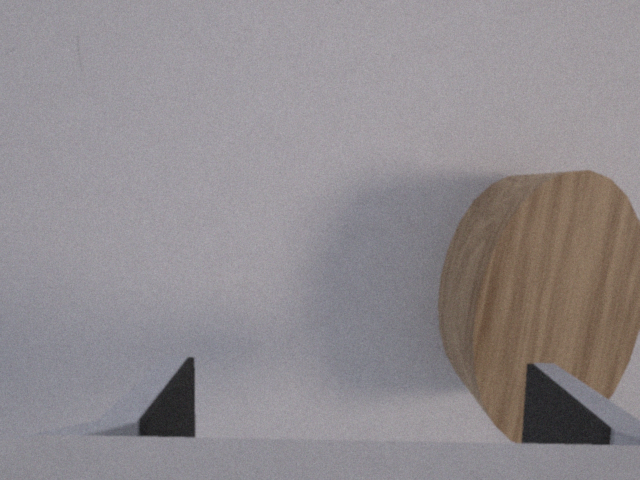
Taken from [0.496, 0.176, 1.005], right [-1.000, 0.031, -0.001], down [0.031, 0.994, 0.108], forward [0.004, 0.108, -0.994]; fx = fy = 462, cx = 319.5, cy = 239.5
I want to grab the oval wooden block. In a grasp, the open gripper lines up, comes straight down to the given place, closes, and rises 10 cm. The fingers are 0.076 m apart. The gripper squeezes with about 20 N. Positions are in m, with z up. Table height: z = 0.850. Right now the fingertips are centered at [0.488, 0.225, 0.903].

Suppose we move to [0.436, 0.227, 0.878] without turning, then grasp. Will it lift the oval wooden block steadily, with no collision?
Yes

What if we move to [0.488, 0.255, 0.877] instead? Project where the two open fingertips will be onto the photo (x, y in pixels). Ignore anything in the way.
[224, 458] and [484, 463]

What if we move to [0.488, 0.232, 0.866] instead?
[228, 366] and [472, 371]

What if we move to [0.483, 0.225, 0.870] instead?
[241, 350] and [494, 355]

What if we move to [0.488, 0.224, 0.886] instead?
[211, 370] and [496, 375]

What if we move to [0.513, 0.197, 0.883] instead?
[116, 271] and [401, 276]

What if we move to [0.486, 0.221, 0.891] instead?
[214, 365] and [512, 370]
